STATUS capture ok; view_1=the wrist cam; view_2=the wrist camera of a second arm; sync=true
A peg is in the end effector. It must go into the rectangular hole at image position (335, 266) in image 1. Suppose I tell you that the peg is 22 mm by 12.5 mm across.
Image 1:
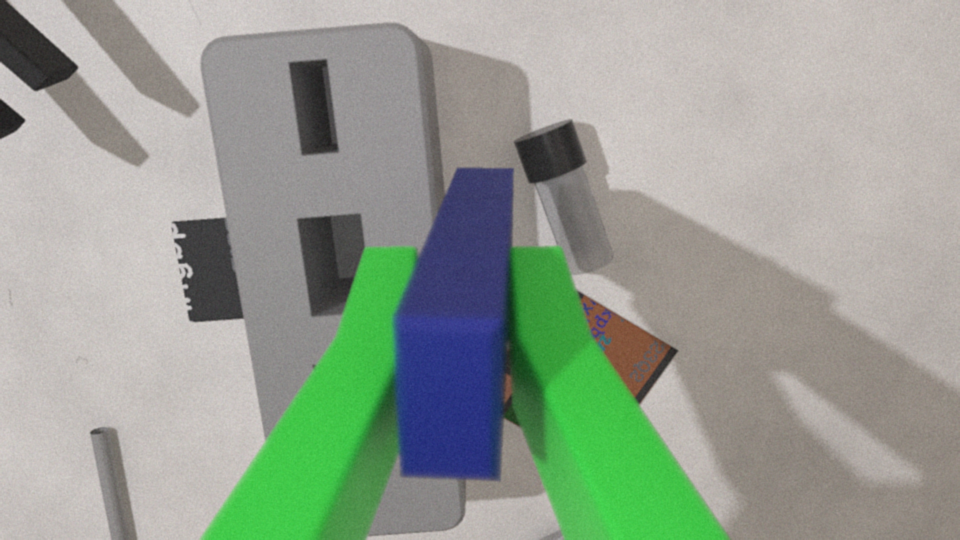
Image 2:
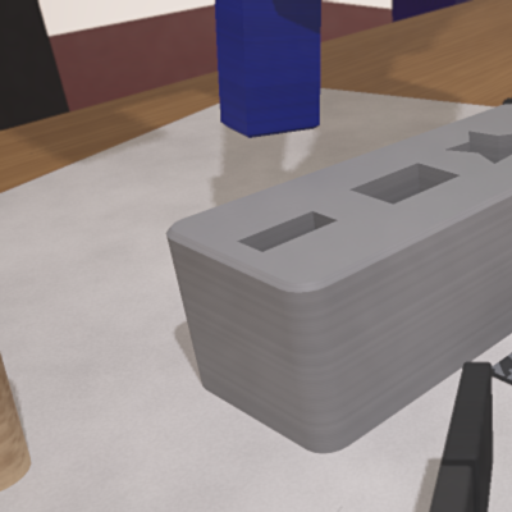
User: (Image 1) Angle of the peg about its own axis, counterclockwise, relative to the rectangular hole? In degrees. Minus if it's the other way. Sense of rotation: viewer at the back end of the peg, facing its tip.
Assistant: -5
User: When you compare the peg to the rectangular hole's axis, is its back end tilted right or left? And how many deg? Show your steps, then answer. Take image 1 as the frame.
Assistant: Tip at (485, 214)
50 mm back along its center line: (468, 301)
If it were straight, that would be at (490, 269)
The difference has a component of 21.7 px left
At about 6.29 px/mm, that's 21.7 / 6.29 = 3.4 mm
Its back end leans asin(3.4 / 50) = 4° that way, so its tip points right
=> Left, 4°
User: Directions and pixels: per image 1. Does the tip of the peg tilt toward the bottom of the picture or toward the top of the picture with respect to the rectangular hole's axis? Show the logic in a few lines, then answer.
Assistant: Tip at (485, 214)
50 mm back along its center line: (468, 301)
If it were straight, that would be at (490, 269)
The difference has a component of 31.9 px toward the bottom of the picture
At about 6.06 px/mm, that's 31.9 / 6.06 = 5.3 mm
Its back end leans asin(5.3 / 50) = 6° that way, so its tip points toward the top of the picture
=> Up
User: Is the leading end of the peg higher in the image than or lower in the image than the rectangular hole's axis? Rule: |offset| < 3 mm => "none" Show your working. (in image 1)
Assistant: Tip at (485, 214), rectangular hole at (335, 266)
Gap along the axis ≈ 9.9 mm
Pushed straight in, it lands at (484, 207)
Its miss has a component of 58.5 px toward the top of the picture
Scale that way ≈ 4.03 px/mm
Offset = 58.5 / 4.03 = 14.5 mm
=> Higher
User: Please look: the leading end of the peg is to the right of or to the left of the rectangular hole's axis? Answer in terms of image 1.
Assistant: Right
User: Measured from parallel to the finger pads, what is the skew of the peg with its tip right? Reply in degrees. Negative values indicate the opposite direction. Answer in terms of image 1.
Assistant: 5
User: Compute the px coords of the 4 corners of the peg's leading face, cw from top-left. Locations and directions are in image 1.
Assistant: (463, 171), (508, 172), (507, 255), (463, 254)
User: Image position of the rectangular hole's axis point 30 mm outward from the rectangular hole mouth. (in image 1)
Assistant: (307, 302)
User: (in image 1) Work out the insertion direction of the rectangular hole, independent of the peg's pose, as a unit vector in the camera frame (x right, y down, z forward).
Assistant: [-0.01, -0.25, 0.97]
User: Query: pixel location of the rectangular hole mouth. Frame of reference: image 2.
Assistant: (406, 182)
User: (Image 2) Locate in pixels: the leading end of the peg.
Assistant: (271, 128)
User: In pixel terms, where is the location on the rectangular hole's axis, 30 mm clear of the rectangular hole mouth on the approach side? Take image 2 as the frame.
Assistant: (398, 65)
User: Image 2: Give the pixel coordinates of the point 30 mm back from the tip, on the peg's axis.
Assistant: (269, 11)
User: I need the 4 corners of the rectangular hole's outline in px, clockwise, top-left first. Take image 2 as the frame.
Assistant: (349, 189), (417, 162), (460, 175), (393, 204)
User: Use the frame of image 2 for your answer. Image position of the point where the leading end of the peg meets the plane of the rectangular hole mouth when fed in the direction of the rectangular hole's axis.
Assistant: (276, 163)
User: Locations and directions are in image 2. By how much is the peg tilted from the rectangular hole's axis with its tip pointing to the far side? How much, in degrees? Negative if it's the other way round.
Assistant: 0
